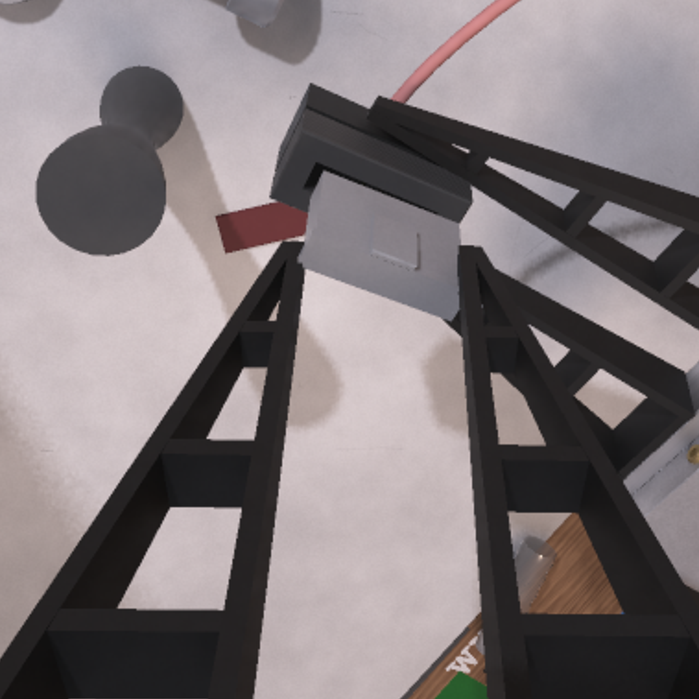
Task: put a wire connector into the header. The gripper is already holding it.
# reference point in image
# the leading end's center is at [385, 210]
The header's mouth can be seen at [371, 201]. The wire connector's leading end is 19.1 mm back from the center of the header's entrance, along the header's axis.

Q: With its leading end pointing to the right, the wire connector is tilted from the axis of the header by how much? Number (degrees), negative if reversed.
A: 0
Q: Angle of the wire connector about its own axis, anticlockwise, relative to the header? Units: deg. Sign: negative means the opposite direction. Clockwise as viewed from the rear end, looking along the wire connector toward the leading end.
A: 1
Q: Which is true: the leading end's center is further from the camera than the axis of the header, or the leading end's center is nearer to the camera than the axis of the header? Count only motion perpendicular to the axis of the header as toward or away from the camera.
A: Nearer
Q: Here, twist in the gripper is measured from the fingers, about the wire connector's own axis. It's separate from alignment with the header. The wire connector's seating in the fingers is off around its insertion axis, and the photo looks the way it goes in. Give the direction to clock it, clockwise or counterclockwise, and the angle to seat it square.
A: counterclockwise, 23°
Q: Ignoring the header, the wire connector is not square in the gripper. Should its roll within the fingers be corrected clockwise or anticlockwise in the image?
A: Anticlockwise
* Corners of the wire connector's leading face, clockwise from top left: [323, 169], [459, 222], [443, 248], [310, 197]
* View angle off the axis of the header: 32°
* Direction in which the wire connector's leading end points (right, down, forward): [-0.02, -0.60, 0.80]
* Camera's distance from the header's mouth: 20.6 cm
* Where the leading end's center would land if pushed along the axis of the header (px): [386, 160]
